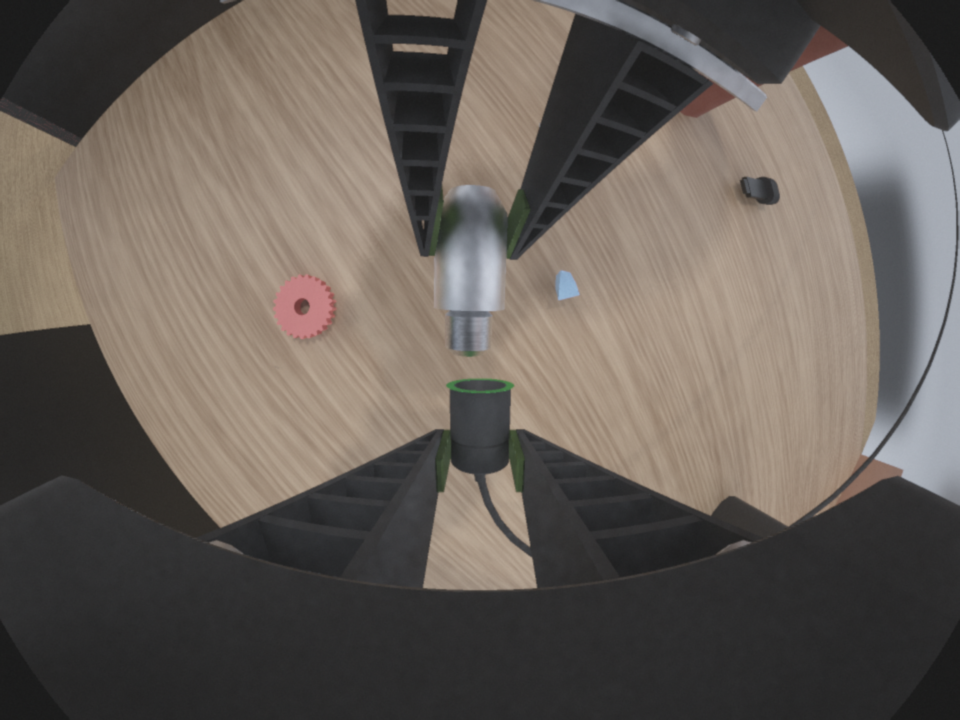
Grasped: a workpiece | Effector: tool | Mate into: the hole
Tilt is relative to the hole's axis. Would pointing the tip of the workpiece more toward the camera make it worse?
No
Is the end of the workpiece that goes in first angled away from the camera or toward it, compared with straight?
away
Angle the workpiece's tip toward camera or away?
toward
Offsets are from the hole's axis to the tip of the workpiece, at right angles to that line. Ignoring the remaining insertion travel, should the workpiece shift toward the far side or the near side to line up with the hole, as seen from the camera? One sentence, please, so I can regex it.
It should shift toward the near side.
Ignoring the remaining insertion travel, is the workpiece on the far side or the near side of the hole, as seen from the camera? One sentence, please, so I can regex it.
It is on the far side.
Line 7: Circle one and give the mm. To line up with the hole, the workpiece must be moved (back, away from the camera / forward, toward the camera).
Forward, toward the camera, 10.8 mm
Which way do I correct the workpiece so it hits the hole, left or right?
right
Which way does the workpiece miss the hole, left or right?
left
